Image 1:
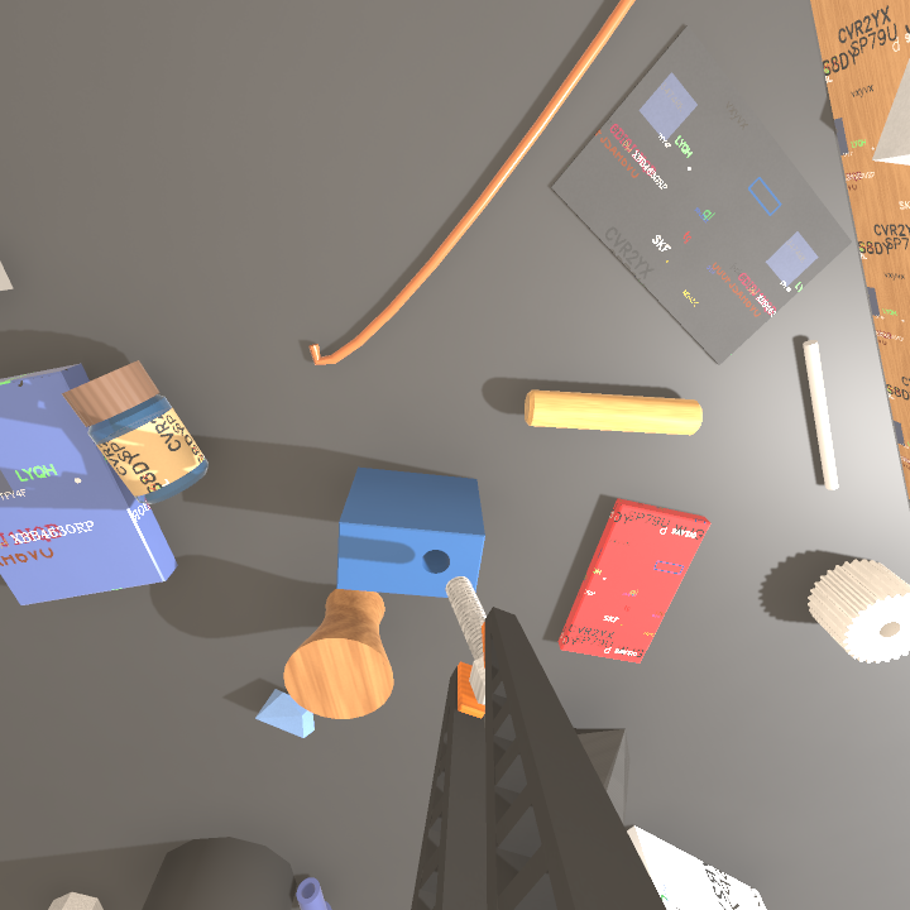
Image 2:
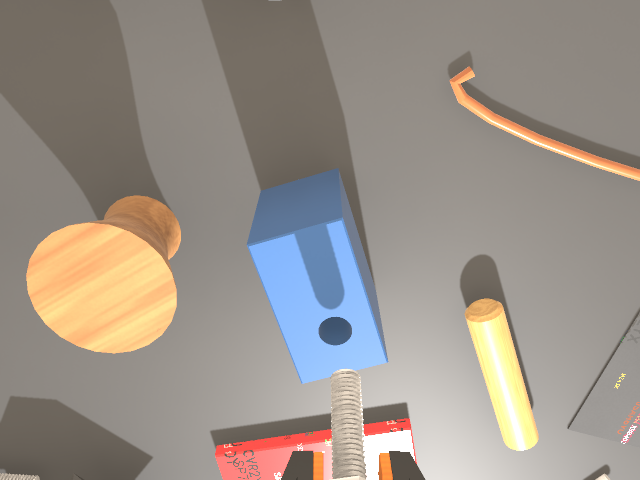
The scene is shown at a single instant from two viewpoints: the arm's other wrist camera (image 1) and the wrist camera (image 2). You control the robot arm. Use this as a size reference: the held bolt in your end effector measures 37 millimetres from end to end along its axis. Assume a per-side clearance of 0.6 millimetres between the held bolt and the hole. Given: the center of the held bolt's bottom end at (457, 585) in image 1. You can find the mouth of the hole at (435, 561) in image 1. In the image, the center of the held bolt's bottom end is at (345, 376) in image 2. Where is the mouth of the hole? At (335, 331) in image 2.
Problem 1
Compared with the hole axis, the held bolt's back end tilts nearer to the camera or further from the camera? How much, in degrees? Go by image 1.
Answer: 8 deg further
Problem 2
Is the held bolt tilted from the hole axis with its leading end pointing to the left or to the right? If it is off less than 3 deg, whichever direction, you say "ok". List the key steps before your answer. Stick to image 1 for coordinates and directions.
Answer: Leading end at (457, 585)
20 mm back along its center line: (480, 636)
If it were straight, that would be at (459, 632)
The difference has a component of 21.1 px to the right
At about 3.71 px/mm, that's 21.1 / 3.71 = 5.7 mm
Its back end leans asin(5.7 / 20) = 17° that way, so its leading end points to the left
Answer: left
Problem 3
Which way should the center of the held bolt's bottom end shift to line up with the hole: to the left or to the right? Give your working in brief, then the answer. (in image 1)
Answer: Leading end at (457, 585), hole at (435, 561)
Gap along the axis ≈ 11.9 mm
Pushed straight in, it lands at (456, 562)
Its miss has a component of 20.6 px to the right
Scale that way ≈ 3.09 px/mm
Offset = 20.6 / 3.09 = 6.7 mm
Answer: left
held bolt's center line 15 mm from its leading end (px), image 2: (347, 429)
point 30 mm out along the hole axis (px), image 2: (338, 404)
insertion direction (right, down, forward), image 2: [0.00, -0.42, 0.91]
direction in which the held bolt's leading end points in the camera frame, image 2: [0.00, -0.68, 0.74]
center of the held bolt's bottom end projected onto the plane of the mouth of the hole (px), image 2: (343, 350)
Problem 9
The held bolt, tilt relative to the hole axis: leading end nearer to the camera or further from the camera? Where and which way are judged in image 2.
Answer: nearer
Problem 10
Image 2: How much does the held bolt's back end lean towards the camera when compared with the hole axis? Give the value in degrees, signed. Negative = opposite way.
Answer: -18
